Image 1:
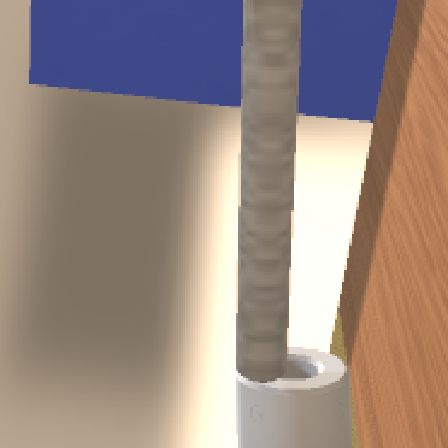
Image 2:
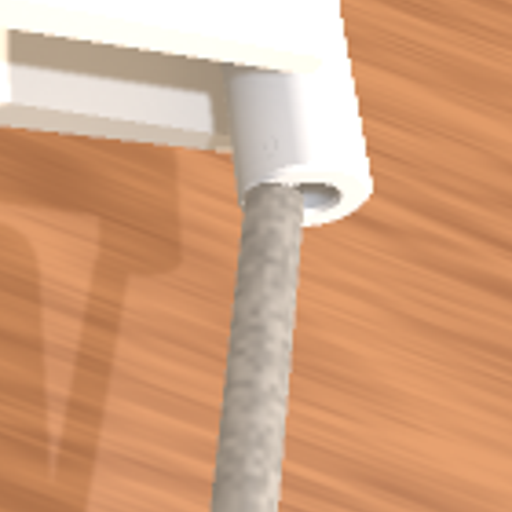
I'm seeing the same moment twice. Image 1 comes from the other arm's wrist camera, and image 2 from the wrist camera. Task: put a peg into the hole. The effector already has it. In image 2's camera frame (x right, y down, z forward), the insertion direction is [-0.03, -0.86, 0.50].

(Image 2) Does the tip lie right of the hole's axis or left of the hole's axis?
Left
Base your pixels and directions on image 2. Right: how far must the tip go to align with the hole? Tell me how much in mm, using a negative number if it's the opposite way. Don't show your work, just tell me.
2.2
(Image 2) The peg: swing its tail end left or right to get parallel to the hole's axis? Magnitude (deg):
12° right
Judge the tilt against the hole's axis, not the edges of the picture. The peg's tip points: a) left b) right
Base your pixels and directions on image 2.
b
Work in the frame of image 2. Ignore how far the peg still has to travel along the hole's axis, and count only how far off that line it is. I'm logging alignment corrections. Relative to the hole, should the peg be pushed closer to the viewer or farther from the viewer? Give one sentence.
It should be pushed farther from the viewer.
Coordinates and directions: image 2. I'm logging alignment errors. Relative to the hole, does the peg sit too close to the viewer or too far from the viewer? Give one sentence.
It sits too close to the viewer.
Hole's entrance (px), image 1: (291, 366)
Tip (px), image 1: (260, 368)
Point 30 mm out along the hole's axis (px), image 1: (283, 36)
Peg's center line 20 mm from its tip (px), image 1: (267, 150)
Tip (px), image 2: (274, 195)
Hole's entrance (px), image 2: (305, 200)
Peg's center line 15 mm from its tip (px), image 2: (256, 383)
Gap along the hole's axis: 1.5 mm
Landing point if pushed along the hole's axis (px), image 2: (272, 179)
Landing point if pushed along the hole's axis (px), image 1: (261, 384)
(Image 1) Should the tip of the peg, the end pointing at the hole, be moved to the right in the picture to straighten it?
Yes
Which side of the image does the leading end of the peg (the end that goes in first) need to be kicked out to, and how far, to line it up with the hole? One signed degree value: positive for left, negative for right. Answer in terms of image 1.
-3°
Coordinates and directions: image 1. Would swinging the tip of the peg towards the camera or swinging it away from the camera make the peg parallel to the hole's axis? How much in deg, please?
12° towards
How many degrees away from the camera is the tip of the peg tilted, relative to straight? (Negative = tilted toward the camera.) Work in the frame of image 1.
12°
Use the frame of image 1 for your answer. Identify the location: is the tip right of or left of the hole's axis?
Left
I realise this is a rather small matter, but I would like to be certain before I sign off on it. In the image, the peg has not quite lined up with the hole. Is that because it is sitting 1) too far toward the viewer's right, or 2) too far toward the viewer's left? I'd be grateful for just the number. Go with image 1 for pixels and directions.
2
